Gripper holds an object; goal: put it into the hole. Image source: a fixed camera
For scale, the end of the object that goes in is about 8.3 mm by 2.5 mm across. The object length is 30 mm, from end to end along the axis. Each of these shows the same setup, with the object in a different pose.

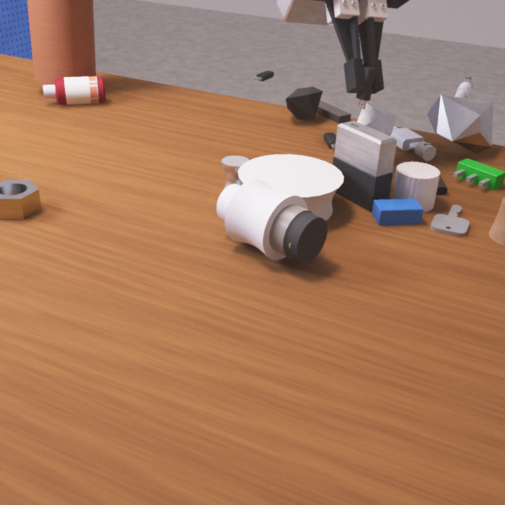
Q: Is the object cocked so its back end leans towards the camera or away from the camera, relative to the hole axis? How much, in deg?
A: away, 7 degrees

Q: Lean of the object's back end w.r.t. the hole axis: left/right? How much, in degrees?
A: right, 3 degrees

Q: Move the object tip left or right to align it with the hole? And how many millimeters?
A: left, 3.2 mm

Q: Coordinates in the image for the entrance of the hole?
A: (354, 125)

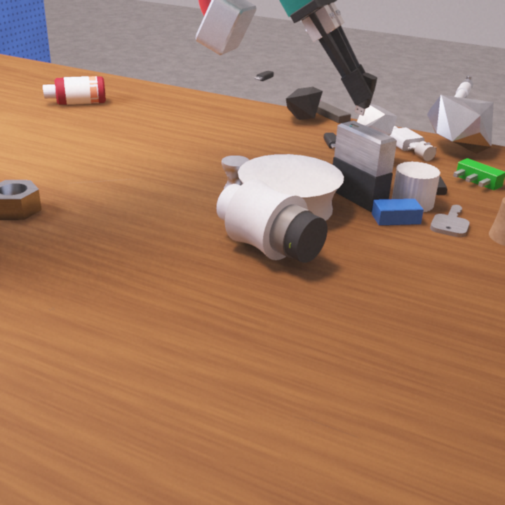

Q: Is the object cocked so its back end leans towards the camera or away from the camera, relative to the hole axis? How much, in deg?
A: towards, 7 degrees

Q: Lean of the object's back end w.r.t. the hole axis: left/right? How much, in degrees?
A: right, 8 degrees

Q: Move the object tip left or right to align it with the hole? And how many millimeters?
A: left, 2.2 mm

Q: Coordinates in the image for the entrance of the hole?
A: (354, 125)

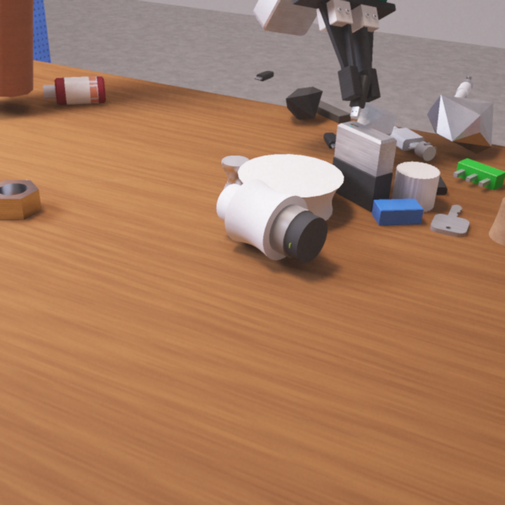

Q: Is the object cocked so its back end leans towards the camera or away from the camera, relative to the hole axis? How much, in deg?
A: away, 31 degrees

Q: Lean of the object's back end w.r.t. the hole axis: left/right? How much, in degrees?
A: right, 7 degrees

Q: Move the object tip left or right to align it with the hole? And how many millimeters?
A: right, 1.1 mm

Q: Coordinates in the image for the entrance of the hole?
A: (354, 125)

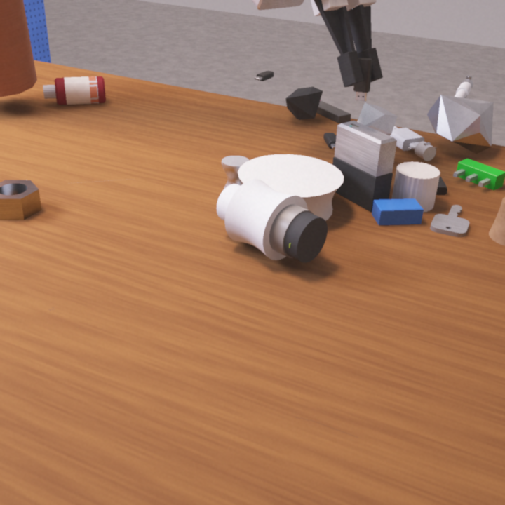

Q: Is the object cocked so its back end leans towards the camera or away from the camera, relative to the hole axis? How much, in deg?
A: away, 4 degrees

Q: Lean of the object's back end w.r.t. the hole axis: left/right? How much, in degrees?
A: left, 3 degrees

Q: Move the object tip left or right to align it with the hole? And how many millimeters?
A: left, 2.3 mm

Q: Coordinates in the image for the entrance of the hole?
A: (354, 125)

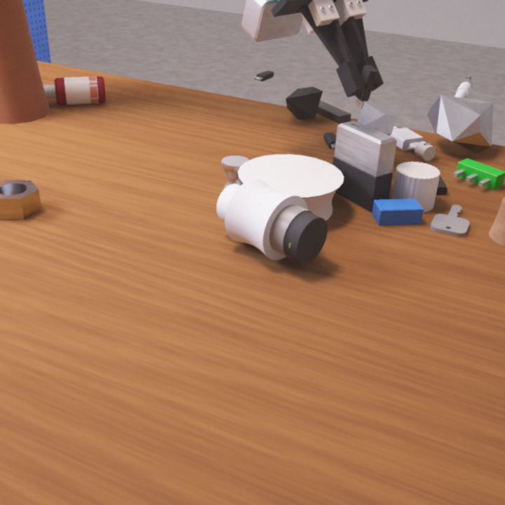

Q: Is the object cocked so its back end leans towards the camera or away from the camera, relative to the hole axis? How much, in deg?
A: towards, 6 degrees

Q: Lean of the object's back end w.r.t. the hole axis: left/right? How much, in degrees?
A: right, 10 degrees

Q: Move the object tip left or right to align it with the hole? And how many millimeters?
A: left, 1.1 mm

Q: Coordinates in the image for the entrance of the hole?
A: (354, 125)
